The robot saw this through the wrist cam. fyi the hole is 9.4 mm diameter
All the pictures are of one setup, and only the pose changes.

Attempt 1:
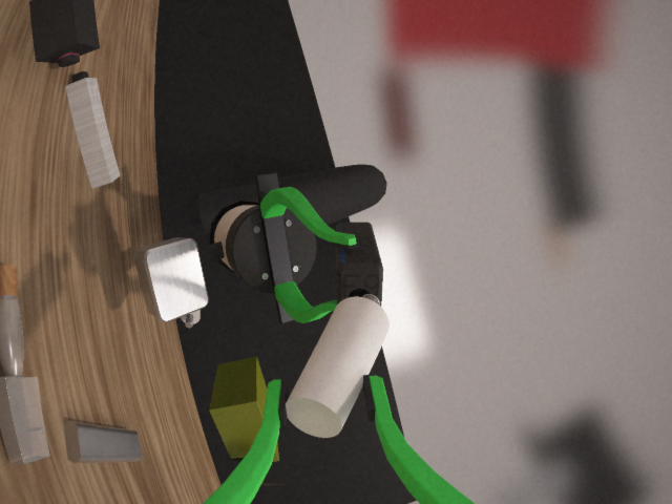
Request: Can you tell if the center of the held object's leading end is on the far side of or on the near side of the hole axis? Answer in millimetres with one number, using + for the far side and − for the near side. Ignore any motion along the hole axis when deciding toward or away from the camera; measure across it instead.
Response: -3.1
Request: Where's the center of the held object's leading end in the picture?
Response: (370,302)
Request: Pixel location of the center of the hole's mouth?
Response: (359,298)
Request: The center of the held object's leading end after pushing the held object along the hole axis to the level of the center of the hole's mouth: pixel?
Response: (368,291)
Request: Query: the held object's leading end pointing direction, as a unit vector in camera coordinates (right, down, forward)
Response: [0.33, -0.40, 0.86]

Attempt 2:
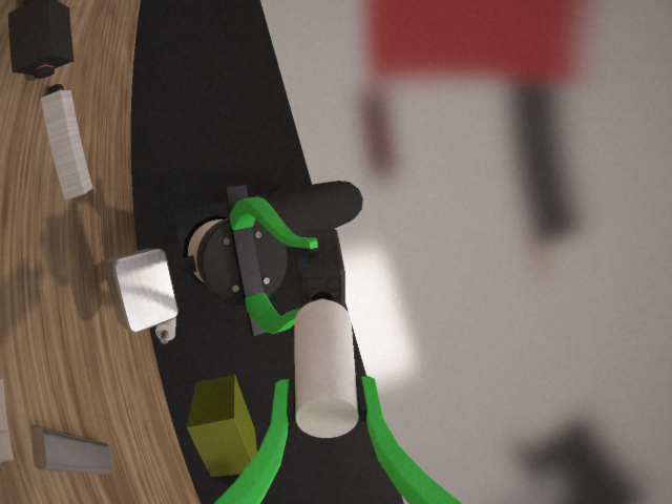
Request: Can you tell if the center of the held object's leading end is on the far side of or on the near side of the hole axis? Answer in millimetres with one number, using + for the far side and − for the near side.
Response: 0.0
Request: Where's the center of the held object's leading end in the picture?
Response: (322,306)
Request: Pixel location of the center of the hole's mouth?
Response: (322,302)
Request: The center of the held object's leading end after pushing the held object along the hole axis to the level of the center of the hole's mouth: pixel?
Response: (322,302)
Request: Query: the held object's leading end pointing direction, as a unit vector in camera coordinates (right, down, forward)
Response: [-0.05, -0.35, 0.93]

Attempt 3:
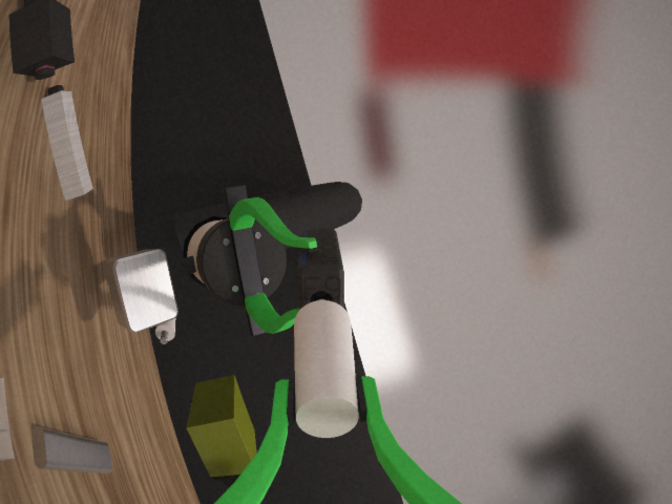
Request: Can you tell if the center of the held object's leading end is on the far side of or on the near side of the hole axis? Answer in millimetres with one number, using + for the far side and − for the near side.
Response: 0.1
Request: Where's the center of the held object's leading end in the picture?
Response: (321,307)
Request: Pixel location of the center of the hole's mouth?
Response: (321,301)
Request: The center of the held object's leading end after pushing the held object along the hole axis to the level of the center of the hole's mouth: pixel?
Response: (321,301)
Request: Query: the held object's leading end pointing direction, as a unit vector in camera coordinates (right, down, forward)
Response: [-0.06, -0.34, 0.94]

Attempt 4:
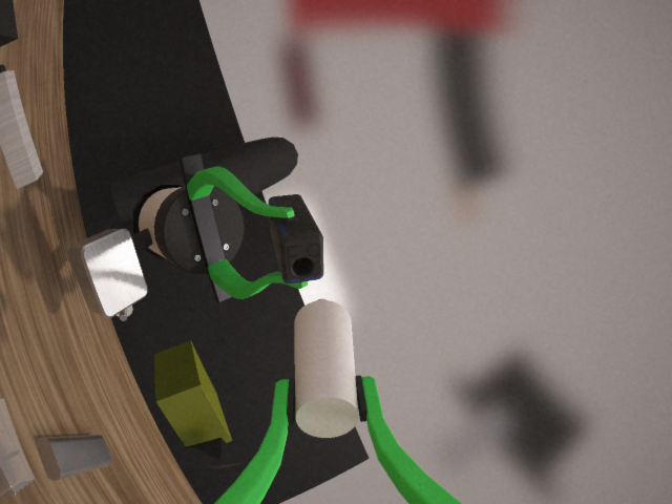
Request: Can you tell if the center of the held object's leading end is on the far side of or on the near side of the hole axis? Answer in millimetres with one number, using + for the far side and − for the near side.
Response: 6.9
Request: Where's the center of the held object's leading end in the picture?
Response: (322,306)
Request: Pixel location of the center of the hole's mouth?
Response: (302,267)
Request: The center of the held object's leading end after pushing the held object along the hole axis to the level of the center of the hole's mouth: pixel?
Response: (310,278)
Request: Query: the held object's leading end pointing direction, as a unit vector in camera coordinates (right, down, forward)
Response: [-0.05, -0.35, 0.93]

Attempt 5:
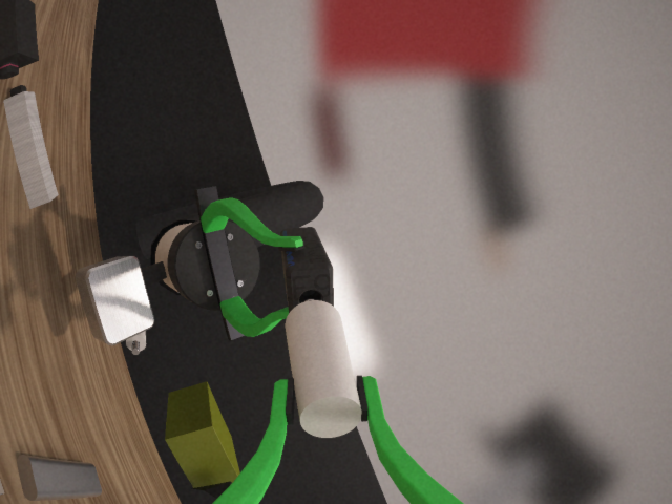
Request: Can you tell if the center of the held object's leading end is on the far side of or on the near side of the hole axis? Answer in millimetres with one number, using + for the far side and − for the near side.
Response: 1.3
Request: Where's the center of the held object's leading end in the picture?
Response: (310,307)
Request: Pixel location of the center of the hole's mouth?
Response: (310,300)
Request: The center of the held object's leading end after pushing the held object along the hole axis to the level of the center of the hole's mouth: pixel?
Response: (309,304)
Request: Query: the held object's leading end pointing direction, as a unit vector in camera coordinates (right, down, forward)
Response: [-0.15, -0.35, 0.93]

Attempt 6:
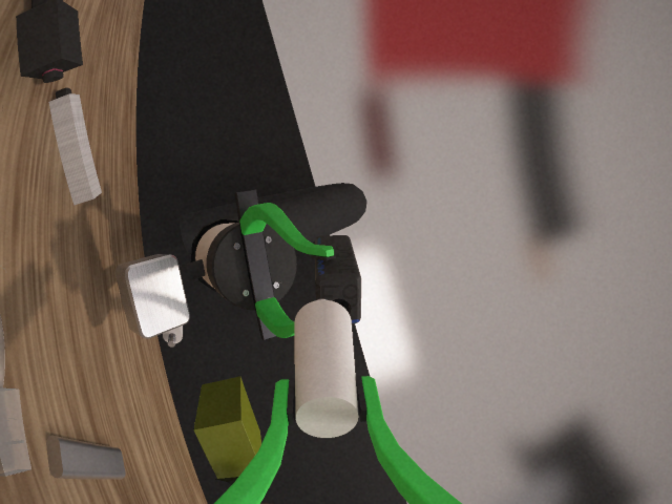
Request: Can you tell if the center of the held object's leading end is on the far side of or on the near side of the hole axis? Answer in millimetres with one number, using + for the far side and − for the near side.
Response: -4.5
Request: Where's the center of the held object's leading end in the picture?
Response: (322,306)
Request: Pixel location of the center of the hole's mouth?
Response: (338,309)
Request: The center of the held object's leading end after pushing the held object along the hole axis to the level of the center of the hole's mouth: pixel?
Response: (321,301)
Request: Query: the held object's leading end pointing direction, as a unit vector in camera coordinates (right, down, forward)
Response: [-0.05, -0.35, 0.93]
